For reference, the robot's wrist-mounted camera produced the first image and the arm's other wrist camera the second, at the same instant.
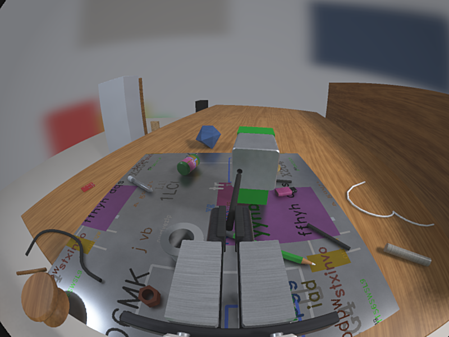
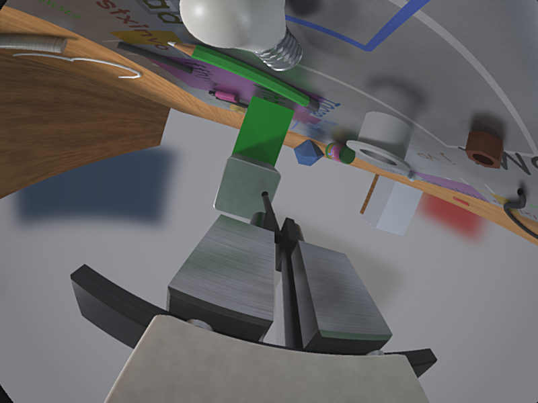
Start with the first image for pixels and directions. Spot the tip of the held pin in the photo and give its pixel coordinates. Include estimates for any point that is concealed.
(238, 175)
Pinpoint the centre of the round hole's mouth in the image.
(239, 171)
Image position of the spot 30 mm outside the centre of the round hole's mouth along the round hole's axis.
(236, 187)
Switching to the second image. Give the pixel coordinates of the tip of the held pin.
(265, 198)
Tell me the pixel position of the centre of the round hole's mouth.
(265, 194)
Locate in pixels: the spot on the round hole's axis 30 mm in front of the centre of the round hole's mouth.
(268, 205)
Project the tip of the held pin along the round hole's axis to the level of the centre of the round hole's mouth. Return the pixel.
(264, 195)
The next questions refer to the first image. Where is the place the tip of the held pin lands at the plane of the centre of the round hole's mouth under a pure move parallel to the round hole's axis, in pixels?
(239, 171)
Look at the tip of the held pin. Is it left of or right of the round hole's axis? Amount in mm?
Right, 0.1 mm
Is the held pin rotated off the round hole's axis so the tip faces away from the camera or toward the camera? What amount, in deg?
0°
